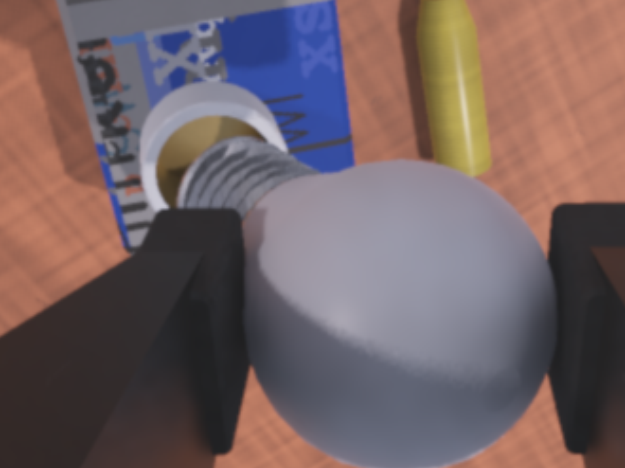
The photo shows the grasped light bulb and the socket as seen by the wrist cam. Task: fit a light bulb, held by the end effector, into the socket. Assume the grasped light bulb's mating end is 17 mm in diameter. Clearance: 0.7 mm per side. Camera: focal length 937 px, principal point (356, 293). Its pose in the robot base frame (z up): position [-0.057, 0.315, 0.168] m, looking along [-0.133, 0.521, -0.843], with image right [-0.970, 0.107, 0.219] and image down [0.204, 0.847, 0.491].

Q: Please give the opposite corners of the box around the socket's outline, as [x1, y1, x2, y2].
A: [155, 115, 277, 228]

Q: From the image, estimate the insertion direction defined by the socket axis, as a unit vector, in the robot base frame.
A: [0.00, 0.00, -1.00]

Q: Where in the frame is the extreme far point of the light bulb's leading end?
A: (245, 246)

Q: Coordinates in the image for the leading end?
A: (233, 196)

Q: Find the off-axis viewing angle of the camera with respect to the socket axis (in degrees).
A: 23°

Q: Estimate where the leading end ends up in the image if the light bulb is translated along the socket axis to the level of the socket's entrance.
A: (218, 138)

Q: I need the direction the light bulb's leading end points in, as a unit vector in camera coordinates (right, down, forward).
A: [-0.55, -0.41, 0.73]

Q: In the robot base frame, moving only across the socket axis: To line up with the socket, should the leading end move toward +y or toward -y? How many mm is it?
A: +y, 5.5 mm

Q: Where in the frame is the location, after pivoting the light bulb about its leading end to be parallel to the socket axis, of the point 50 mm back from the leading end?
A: (298, 436)

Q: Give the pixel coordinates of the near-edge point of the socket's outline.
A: (202, 116)

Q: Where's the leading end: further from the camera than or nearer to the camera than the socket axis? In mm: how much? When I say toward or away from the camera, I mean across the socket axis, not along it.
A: nearer, 5.4 mm

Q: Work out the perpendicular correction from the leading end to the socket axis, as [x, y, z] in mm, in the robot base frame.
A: [1.2, 5.5, 0.0]

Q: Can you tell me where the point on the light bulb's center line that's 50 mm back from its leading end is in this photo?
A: (488, 380)

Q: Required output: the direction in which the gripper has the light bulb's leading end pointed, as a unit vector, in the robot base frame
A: [0.36, -0.03, -0.93]

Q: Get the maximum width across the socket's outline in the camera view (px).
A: 122 px

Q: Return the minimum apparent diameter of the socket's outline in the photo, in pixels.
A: 112 px

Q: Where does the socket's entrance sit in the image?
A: (217, 173)
